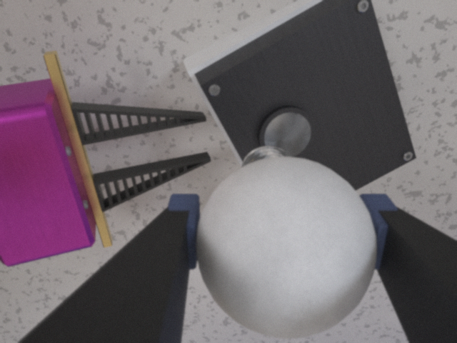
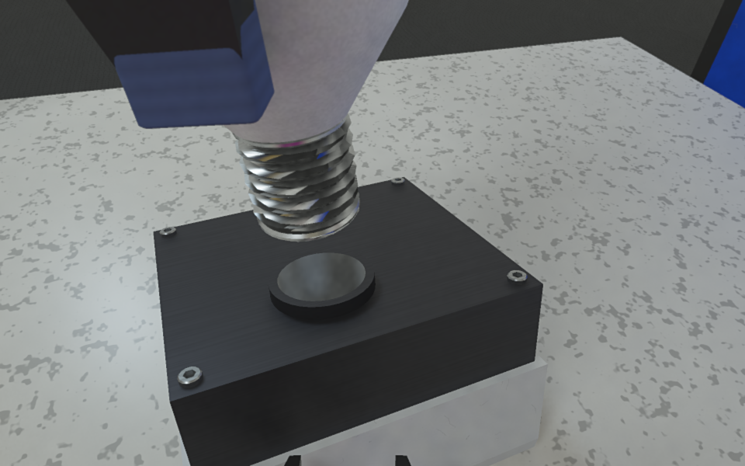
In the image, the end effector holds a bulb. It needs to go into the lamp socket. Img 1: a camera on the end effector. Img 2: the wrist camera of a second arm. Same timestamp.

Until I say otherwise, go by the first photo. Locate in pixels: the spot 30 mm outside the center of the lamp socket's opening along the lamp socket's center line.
[307, 157]
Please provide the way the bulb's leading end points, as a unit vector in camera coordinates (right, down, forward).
[0.00, -0.42, 0.91]
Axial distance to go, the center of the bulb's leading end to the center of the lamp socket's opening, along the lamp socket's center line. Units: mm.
32 mm
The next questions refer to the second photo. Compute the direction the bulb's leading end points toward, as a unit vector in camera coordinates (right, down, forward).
[0.09, 0.78, 0.62]
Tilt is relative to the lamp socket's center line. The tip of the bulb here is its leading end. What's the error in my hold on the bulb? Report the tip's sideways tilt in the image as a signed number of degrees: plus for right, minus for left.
3°
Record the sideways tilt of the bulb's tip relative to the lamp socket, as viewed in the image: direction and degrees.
Right, 3°
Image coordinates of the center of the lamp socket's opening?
[321, 275]
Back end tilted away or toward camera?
toward
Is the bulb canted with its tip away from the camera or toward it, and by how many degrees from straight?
Tip away from the camera, 10°
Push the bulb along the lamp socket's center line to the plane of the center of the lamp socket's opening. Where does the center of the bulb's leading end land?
[322, 316]
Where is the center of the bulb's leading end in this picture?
[308, 210]
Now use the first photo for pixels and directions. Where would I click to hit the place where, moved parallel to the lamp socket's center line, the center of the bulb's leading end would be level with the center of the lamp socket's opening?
[251, 144]
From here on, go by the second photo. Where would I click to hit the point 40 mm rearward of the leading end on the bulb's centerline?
[276, 47]
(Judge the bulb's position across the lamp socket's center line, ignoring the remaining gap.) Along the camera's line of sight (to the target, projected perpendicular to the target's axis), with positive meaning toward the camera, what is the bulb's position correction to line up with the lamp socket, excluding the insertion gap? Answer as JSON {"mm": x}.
{"mm": -21}
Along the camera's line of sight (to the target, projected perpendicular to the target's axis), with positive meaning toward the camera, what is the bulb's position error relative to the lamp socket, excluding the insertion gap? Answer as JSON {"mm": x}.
{"mm": 21}
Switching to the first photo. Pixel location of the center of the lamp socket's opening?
[287, 135]
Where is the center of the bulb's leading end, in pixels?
[267, 169]
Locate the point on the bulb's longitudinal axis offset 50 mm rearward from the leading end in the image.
[279, 227]
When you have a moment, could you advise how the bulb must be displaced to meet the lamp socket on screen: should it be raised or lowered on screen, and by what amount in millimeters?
Raised, 4 mm
